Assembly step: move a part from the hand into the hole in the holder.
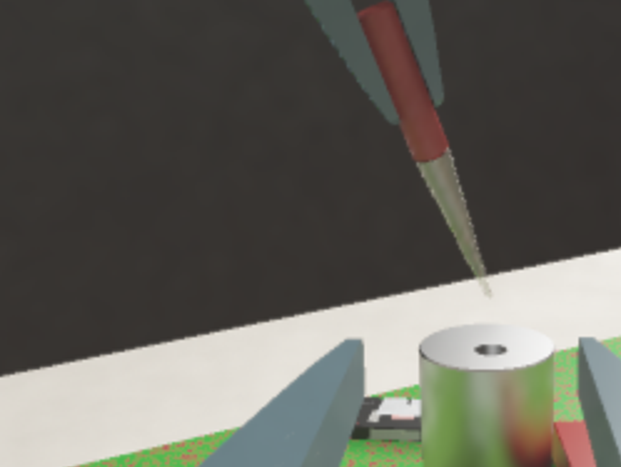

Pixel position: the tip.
[489, 296]
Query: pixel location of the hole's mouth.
[490, 349]
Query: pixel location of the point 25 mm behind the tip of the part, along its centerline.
[461, 227]
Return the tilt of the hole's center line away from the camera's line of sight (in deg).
69
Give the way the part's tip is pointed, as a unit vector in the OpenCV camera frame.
[0.34, 0.80, 0.49]
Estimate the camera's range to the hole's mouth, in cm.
28.6 cm
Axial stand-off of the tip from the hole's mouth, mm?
17.4 mm
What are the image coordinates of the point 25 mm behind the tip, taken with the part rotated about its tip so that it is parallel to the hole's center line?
[489, 219]
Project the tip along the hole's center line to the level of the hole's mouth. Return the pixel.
[489, 347]
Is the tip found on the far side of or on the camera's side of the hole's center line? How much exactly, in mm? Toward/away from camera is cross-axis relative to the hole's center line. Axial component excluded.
Unclear from this view: somewhere between 5.0 mm to the camera's side and 5.0 mm to the far side. I'd look again from closer, or from another side.
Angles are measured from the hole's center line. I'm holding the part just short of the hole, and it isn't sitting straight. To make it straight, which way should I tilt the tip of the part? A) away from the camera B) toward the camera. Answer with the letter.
B
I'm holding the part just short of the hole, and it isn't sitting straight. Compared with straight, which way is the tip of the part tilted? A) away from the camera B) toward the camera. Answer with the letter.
A
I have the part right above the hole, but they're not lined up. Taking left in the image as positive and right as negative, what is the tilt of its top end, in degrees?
20°
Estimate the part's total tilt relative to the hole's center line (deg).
22
